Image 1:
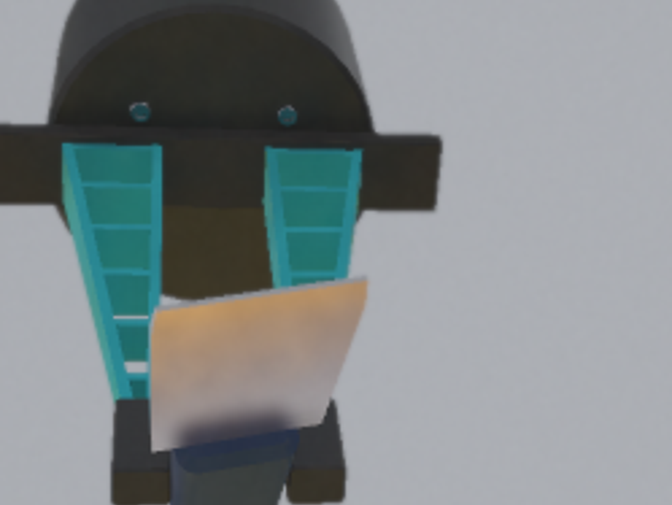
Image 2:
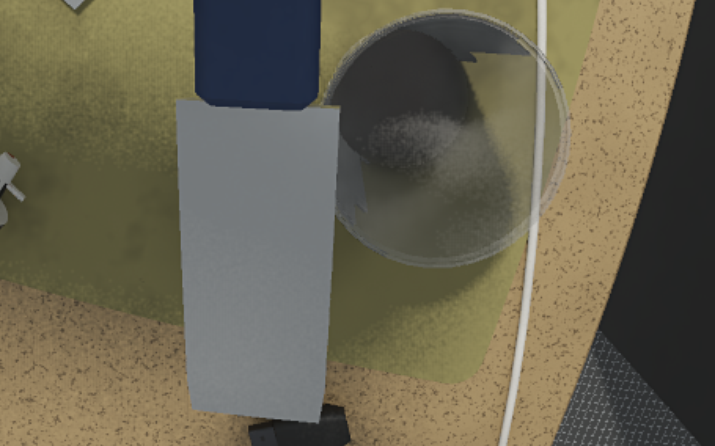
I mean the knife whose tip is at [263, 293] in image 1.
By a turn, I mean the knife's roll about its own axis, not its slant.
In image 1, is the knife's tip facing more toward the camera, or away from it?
Toward

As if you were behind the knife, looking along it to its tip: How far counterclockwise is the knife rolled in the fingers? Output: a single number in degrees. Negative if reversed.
-9.4

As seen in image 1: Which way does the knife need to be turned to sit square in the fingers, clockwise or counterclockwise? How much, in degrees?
9.4° clockwise

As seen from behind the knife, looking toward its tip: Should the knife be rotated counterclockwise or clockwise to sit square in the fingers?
Counterclockwise

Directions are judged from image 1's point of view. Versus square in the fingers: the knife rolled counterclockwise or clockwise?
Counterclockwise
